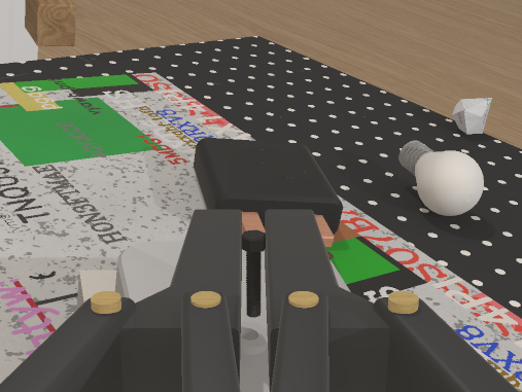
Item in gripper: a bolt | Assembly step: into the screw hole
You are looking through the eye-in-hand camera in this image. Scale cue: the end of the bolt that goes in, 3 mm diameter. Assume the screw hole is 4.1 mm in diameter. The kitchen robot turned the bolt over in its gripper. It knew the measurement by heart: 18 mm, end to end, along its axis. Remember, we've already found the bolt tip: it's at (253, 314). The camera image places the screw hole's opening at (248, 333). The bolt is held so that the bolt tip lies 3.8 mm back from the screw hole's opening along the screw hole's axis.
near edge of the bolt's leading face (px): (252, 317)
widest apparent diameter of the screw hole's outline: 20 px
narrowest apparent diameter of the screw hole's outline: 12 px
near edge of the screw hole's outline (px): (247, 339)
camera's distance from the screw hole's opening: 17.3 cm
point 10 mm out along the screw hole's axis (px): (256, 292)
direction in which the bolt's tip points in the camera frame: [0.00, 0.92, 0.38]
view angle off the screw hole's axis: 55°
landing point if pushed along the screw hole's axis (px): (250, 329)
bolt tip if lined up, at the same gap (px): (251, 318)

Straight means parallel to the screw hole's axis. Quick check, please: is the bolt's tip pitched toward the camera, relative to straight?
Yes

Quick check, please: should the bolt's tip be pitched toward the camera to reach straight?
No

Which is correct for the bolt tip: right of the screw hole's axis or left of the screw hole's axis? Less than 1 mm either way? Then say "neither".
neither

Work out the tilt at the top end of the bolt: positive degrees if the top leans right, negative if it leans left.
-9°

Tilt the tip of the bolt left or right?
Left

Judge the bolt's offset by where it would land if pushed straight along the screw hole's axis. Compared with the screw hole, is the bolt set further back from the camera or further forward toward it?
Further back

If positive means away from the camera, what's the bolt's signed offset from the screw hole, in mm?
+1.7 mm
